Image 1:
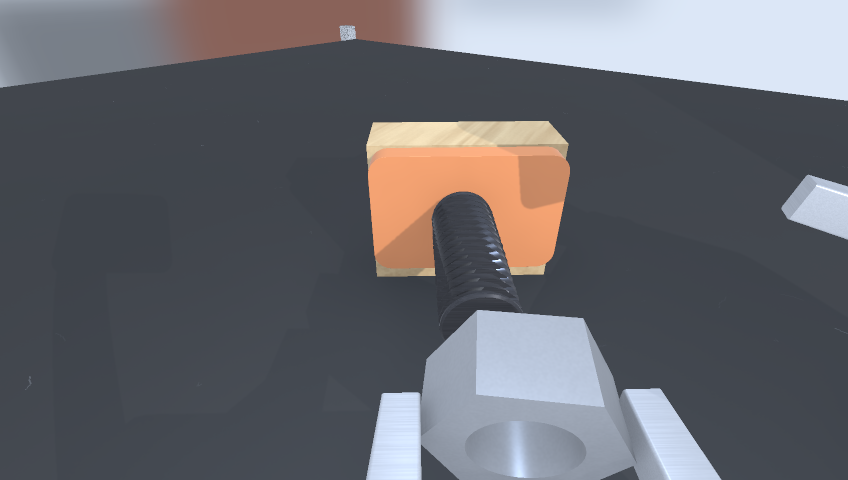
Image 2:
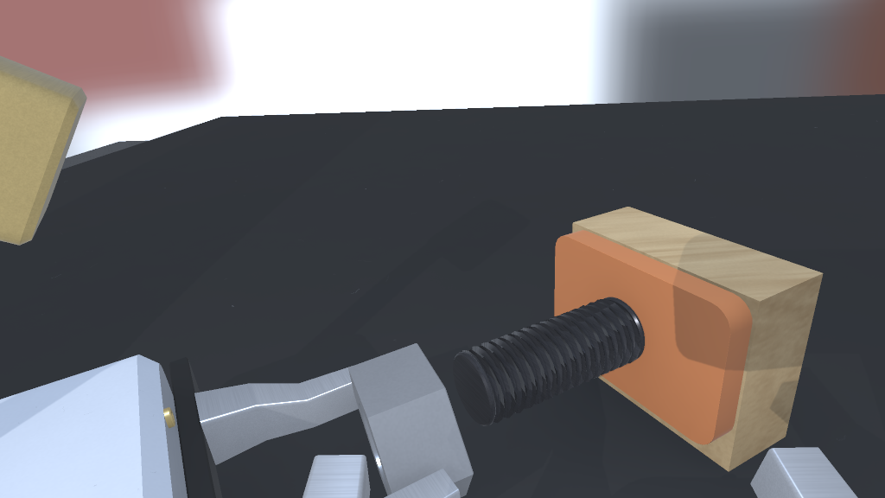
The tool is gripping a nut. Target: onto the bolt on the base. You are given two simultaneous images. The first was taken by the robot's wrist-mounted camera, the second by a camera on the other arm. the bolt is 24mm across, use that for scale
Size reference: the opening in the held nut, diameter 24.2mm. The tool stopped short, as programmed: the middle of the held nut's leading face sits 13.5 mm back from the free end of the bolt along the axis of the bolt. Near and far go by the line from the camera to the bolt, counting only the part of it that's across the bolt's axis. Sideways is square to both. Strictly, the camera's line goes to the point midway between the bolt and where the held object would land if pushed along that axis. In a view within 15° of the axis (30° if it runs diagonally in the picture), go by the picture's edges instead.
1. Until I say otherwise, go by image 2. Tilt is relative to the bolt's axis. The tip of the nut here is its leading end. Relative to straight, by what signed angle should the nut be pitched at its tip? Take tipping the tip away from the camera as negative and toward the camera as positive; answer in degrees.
-9°
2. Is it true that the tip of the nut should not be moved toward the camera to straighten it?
Yes
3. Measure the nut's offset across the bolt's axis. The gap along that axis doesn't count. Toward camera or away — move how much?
5.3 mm away from the camera.
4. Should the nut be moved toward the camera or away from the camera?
away from the camera
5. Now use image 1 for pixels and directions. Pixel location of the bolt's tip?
x=482, y=328
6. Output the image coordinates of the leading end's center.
x=517, y=366
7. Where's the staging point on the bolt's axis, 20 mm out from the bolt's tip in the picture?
x=493, y=390
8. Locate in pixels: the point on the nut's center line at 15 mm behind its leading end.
x=522, y=426
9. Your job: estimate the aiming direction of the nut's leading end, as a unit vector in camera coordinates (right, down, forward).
[0.11, -0.62, 0.78]
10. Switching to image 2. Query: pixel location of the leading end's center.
x=441, y=418
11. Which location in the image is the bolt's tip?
x=470, y=389
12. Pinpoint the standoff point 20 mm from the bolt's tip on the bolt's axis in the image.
x=411, y=414
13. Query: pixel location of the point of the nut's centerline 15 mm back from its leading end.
x=391, y=438
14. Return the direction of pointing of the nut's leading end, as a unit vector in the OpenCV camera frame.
[0.92, -0.29, 0.25]
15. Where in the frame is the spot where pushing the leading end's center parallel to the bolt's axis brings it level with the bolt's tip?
x=482, y=400
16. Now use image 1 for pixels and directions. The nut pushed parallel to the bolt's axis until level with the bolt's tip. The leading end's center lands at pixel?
x=507, y=326
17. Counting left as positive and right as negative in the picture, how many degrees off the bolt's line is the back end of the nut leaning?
9°
